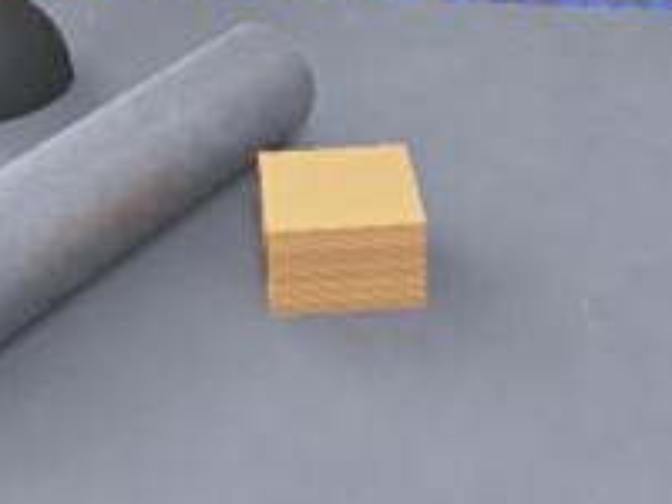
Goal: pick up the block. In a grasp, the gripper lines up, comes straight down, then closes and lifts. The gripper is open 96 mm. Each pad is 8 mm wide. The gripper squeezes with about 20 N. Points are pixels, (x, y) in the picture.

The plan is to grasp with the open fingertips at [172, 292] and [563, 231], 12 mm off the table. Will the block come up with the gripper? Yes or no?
Yes
